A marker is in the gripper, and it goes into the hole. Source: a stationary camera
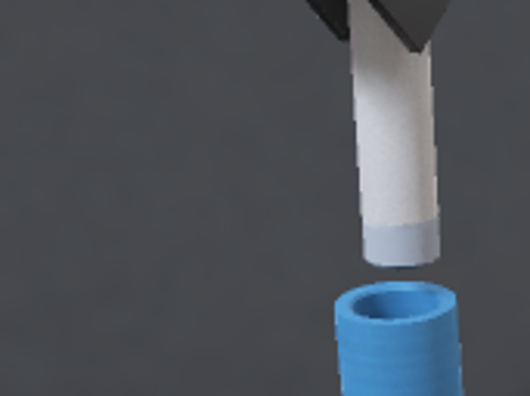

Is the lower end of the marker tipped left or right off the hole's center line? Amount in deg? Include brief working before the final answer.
Lower end at (402, 260)
30 mm back along its center line: (393, 109)
If it were straight, that would be at (391, 111)
The difference has a component of 2.9 px right
At about 5.24 px/mm, that's 2.9 / 5.24 = 0.6 mm
Its top leans asin(0.6 / 30) = 1° that way, so its lower end points left
Answer: left, 1 deg
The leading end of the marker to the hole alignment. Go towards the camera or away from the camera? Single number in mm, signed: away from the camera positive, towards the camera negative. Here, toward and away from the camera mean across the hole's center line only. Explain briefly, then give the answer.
Lower end at (402, 260), hole at (395, 302)
Gap along the axis ≈ 7.8 mm
Pushed straight in, it lands at (405, 297)
Its miss has a component of 4.4 px away from the camera
Scale that way ≈ 1.77 px/mm
Offset = 4.4 / 1.77 = 2.5 mm
Answer: -2.5
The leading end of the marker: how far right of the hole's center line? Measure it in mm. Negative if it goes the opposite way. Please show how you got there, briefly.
Lower end at (402, 260), hole at (395, 302)
Gap along the axis ≈ 7.8 mm
Pushed straight in, it lands at (405, 297)
Its miss has a component of 10.7 px right
Scale that way ≈ 5.07 px/mm
Offset = 10.7 / 5.07 = 2.1 mm
Answer: +2.1
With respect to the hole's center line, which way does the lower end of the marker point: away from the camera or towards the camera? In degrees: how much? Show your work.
Lower end at (402, 260)
30 mm back along its center line: (393, 109)
If it were straight, that would be at (391, 111)
The difference has a component of 2.0 px away from the camera
At about 1.47 px/mm, that's 2.0 / 1.47 = 1.4 mm
Its top leans asin(1.4 / 30) = 3° that way, so its lower end points towards the camera
Answer: towards, 3 deg
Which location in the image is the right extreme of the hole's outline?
(438, 299)
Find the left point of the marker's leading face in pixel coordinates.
(370, 261)
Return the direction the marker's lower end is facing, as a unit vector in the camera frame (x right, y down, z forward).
[0.01, 0.91, 0.42]
